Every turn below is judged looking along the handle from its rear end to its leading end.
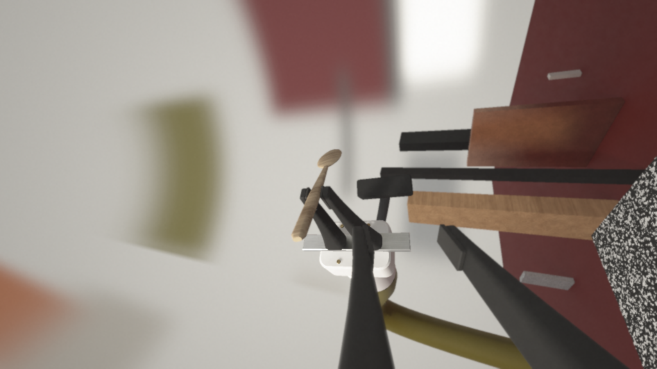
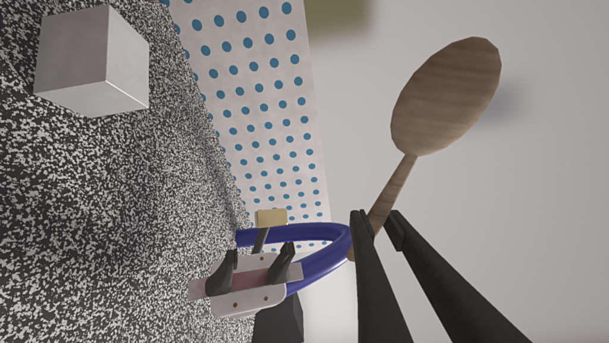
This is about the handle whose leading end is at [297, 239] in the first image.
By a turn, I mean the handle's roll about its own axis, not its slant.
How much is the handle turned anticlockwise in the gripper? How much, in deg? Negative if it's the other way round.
-8

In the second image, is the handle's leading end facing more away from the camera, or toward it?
Away
